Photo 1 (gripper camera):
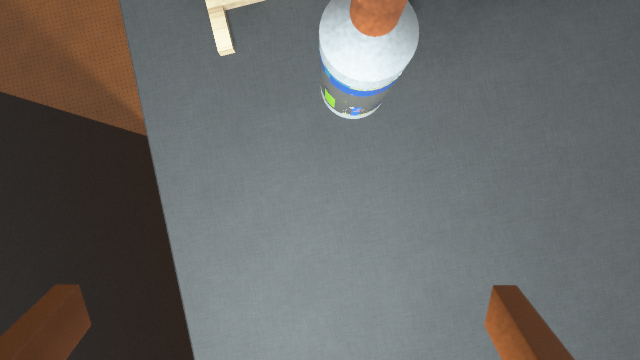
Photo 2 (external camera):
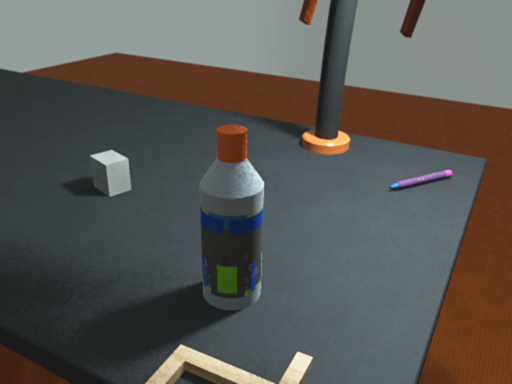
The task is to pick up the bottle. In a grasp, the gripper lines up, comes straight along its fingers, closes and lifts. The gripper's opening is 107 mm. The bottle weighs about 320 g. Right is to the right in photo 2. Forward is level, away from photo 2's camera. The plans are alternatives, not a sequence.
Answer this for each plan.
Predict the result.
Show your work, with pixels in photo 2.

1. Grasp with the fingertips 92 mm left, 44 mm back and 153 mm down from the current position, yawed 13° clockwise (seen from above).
Open fingertips: (225, 169) and (286, 206)
Their height above the table: 113 mm
Way in: clear.
The fingers overlap it by 7 mm from their tips.
They meet a corner or a slope.
That's too steep for friction to hold.
Answer: It slips out as the fingers close.

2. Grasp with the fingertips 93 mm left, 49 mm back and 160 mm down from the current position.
Open fingertips: (216, 179) and (294, 211)
Their height above the table: 106 mm
Way in: clear.
The fingers overlap it by 15 mm from their tips.
They meet a corner or a slope.
That's too steep for friction to hold.
Answer: It slips out as the fingers close.

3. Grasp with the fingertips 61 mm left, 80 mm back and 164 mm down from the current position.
Open fingertips: (244, 196) and (331, 232)
Their height above the table: 102 mm
Way in: a finger hits the bottle at (245, 180).
Answer: A finger hits the bottle on the way in.

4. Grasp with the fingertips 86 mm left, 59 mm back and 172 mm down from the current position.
Open fingertips: (222, 193) and (302, 227)
Their height above the table: 94 mm
Way in: clear.
The fingers overlap it by 21 mm from their tips.
They meet a corner or a slope.
That's too steep for friction to hold.
Answer: It slips out as the fingers close.

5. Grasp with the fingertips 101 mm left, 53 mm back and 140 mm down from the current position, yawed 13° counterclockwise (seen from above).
Open fingertips: (201, 167) and (294, 190)
Their height above the table: 126 mm
Way in: clear.
The fingers overlap it by 14 mm from their tips.
They meet a corner or a slope.
That's too steep for friction to hold.
Answer: It slips out as the fingers close.
